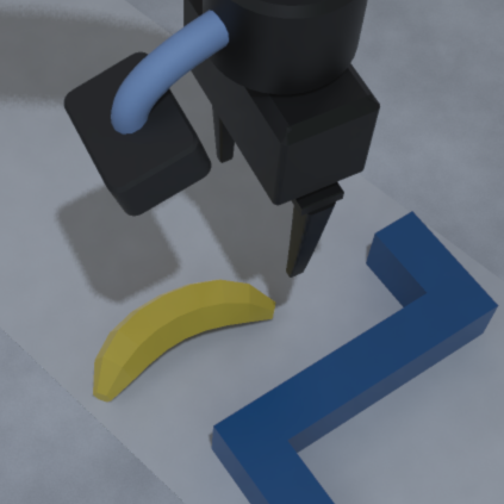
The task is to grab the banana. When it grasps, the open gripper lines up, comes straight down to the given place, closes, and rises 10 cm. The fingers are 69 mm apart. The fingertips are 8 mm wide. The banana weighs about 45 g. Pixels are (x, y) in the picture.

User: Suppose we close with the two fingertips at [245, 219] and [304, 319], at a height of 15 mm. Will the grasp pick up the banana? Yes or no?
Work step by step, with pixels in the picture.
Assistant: Way in: clear.
Between the pads: nothing. They close 9 mm to the side of it.
Answer: No
